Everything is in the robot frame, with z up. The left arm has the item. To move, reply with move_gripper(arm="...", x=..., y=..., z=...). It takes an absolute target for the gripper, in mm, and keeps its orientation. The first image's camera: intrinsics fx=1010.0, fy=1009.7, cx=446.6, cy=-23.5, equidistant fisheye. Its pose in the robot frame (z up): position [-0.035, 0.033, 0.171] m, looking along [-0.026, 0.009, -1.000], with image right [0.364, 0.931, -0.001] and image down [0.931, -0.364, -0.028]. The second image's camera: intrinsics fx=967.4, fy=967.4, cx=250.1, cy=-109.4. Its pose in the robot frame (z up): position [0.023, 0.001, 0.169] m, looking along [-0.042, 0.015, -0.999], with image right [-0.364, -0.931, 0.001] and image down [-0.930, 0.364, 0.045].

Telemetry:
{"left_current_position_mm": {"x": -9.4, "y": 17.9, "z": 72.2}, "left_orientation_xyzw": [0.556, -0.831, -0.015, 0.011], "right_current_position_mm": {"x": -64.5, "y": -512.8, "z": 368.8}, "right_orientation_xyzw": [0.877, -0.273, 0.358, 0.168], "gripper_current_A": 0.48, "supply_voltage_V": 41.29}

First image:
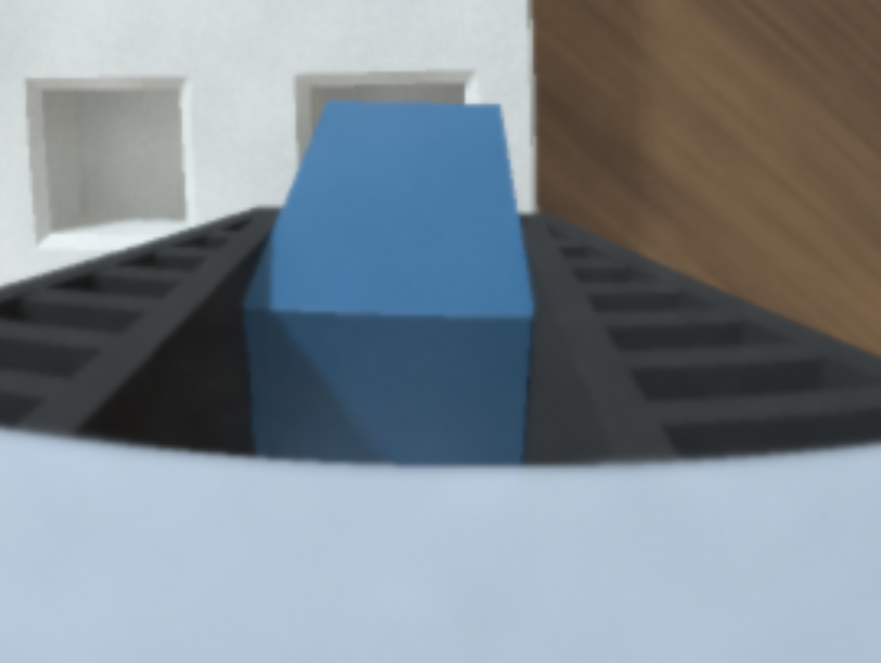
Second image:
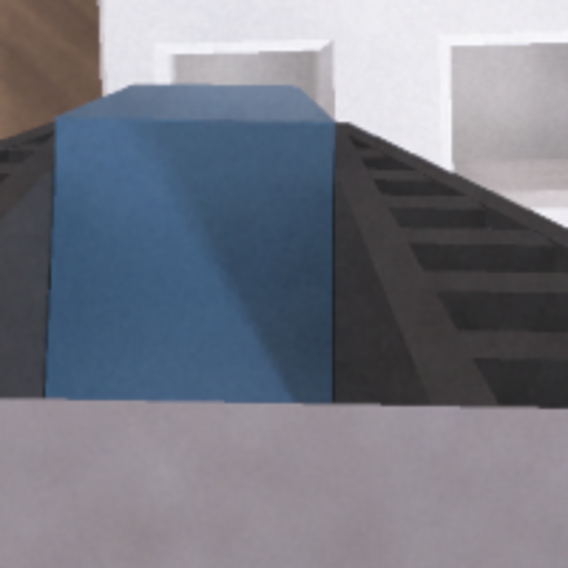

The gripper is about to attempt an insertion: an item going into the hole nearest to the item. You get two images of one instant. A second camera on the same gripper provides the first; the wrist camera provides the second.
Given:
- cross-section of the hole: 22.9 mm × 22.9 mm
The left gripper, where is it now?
{"x": -9.4, "y": 17.9, "z": 72.2}
